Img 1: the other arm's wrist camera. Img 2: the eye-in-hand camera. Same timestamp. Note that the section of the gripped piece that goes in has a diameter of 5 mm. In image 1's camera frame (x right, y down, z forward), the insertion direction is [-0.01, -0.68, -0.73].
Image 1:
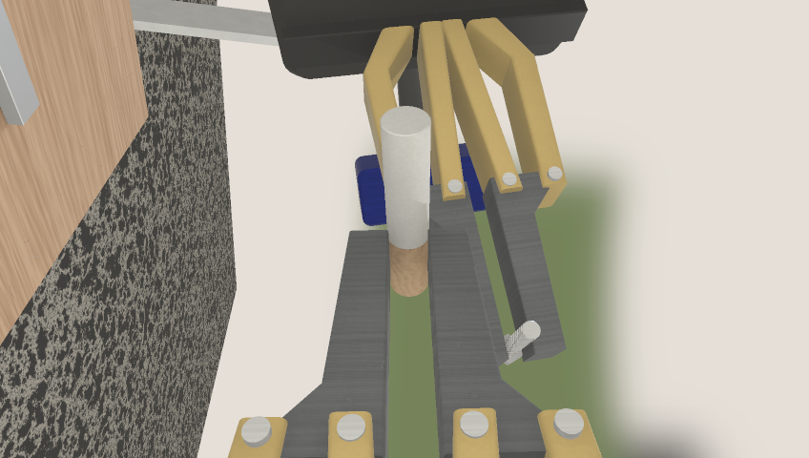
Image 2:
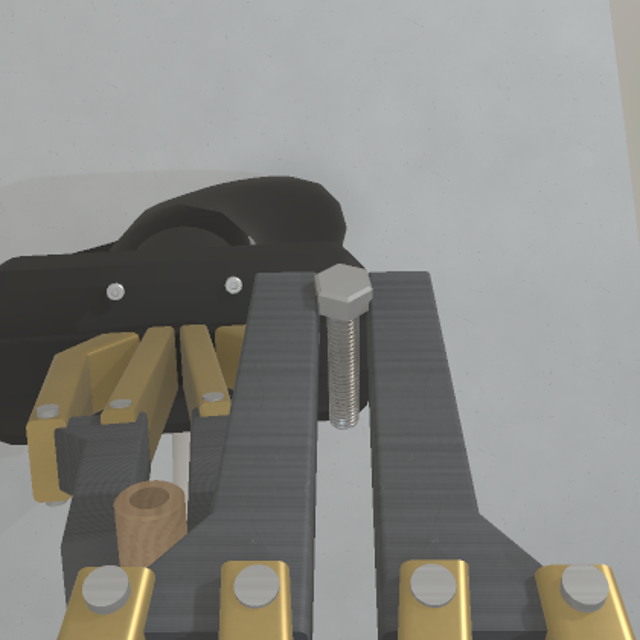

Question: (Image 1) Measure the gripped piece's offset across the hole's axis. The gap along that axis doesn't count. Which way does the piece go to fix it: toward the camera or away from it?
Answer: Away from the camera, 8.3 mm.
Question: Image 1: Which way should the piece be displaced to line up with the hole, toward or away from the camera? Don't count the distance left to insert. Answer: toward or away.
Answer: away
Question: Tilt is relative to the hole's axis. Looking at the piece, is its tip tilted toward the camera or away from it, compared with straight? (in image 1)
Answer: toward
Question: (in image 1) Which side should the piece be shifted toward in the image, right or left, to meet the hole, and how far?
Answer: Left, 33.4 mm
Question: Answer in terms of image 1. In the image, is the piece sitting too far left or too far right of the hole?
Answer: Right
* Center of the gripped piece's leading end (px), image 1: [531, 329]
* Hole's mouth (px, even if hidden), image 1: [409, 282]
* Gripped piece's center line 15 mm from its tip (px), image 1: [517, 341]
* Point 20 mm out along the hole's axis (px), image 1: [410, 323]
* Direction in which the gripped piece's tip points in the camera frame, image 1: [0.05, -0.39, -0.92]
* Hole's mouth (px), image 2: [149, 497]
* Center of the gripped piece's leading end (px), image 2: [344, 419]
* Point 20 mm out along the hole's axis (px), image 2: [138, 373]
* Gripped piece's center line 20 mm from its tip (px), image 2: [343, 331]
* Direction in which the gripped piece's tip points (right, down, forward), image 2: [0.01, 0.77, 0.64]
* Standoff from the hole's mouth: 2.4 mm
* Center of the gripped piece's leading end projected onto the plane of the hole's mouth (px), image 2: [344, 432]
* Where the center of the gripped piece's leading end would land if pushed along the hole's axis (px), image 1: [533, 324]
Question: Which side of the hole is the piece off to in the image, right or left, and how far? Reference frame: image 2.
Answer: Right, 30.6 mm
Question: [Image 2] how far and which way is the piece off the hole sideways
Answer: 30.6 mm right
